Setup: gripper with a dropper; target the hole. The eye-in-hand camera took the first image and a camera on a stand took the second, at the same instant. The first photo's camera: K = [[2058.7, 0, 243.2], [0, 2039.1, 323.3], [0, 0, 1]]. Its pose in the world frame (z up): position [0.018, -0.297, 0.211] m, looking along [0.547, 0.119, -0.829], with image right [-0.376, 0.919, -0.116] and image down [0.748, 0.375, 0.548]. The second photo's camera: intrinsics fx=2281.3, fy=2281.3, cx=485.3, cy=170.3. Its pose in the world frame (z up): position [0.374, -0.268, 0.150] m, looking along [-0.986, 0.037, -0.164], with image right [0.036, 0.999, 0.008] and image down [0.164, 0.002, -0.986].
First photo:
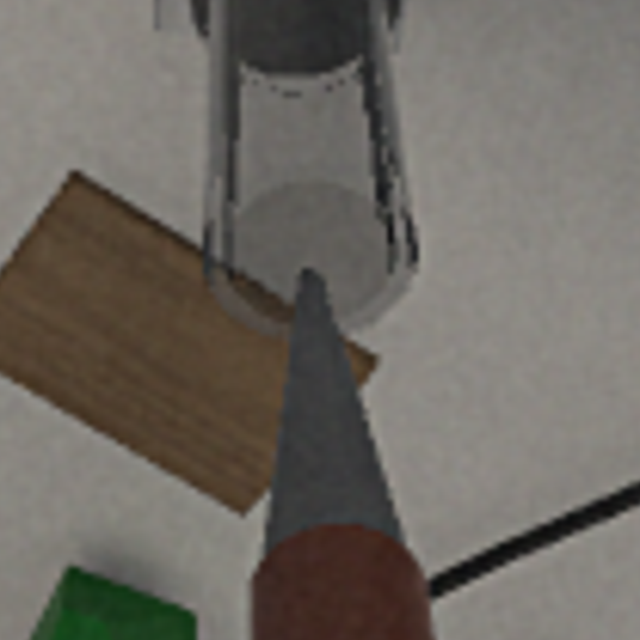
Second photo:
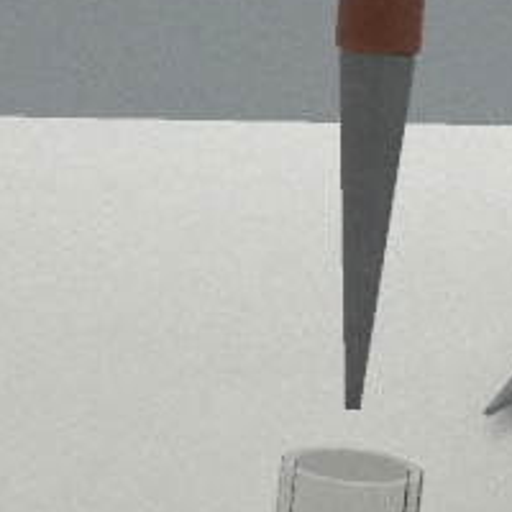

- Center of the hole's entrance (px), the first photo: (309, 254)
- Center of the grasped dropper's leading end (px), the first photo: (311, 278)
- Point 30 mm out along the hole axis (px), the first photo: (322, 482)
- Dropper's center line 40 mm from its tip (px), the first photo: (334, 557)
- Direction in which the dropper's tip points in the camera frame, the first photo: [-0.01, -0.45, 0.89]
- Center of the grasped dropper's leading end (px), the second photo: (352, 409)
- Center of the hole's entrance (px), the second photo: (352, 466)
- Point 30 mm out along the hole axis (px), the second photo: (381, 226)
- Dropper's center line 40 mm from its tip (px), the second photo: (375, 85)
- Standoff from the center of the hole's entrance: 7 mm
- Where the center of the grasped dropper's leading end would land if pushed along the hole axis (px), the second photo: (346, 461)
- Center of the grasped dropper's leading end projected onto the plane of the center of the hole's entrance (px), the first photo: (308, 234)

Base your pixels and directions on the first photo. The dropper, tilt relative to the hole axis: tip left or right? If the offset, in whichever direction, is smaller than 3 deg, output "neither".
neither

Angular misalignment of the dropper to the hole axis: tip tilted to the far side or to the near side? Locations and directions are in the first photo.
Far side

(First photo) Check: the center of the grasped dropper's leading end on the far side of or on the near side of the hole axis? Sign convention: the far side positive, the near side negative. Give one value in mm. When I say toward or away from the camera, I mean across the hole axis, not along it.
-2

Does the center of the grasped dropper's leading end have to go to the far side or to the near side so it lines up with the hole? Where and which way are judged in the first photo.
Far side
